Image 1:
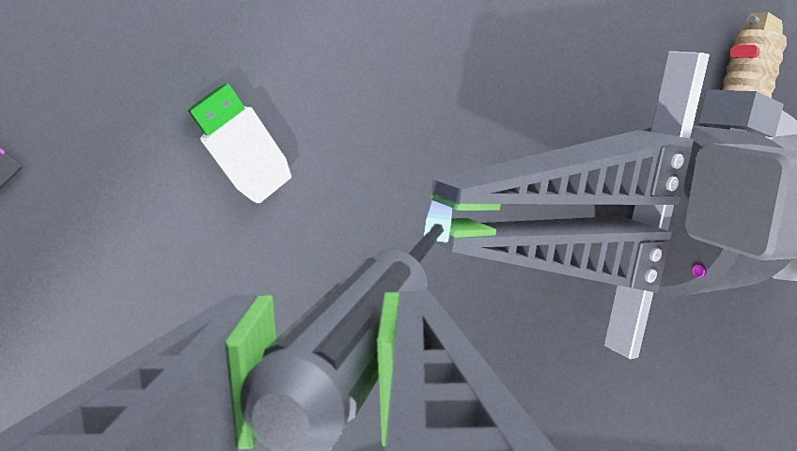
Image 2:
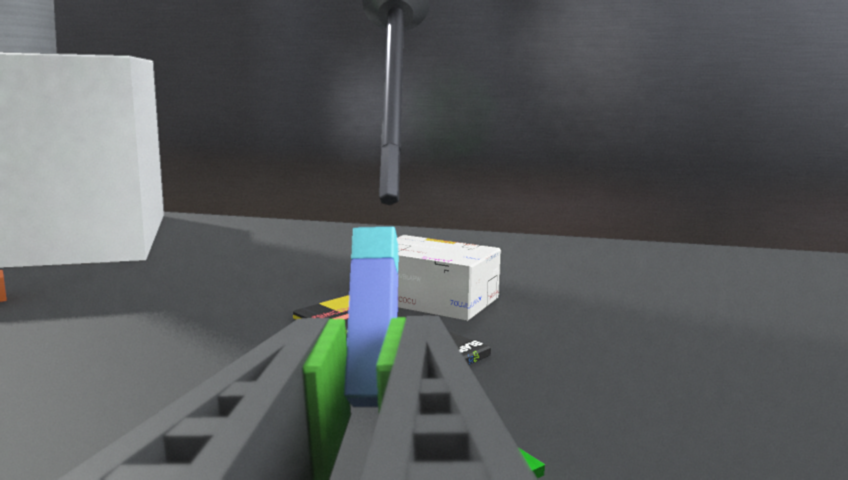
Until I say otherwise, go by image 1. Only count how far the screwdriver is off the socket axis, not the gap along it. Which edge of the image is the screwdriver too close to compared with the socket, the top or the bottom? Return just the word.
top

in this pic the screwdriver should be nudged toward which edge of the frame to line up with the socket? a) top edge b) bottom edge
b

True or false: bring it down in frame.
True

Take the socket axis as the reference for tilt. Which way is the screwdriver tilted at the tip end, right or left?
Right

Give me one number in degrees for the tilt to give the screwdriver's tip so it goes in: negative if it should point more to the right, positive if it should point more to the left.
+8°

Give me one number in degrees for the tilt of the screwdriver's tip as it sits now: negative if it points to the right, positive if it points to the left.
-8°
